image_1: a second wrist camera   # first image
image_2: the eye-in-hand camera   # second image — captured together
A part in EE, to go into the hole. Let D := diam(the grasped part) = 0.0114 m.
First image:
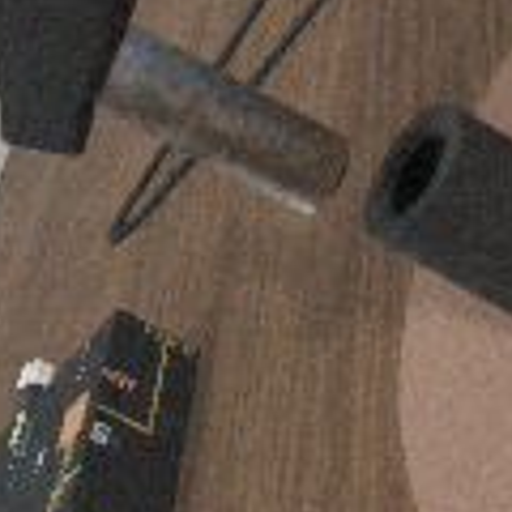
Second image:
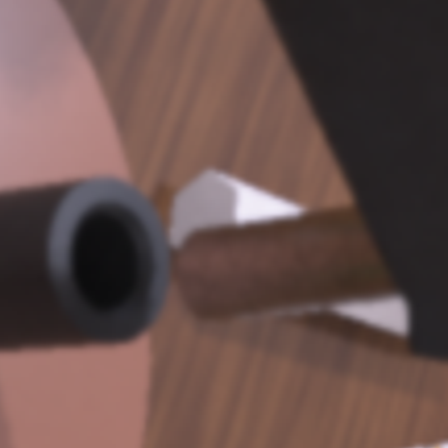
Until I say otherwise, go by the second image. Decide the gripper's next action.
Tilt the part's tail end 2 deg toward the bottom of the picture, pivoting on its tip. Move the part 2.8 mm toward the top of the picture and 6.1 mm toward the viewer. Then guide it straight in.
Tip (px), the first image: [326, 176]
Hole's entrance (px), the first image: [410, 169]
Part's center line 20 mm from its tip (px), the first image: [194, 107]
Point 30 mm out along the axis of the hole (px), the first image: [212, 56]
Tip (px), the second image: [203, 275]
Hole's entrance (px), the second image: [113, 260]
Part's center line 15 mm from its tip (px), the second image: [306, 261]
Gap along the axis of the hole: 8.2 mm
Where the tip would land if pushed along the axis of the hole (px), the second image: [151, 280]
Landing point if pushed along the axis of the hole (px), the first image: [379, 205]
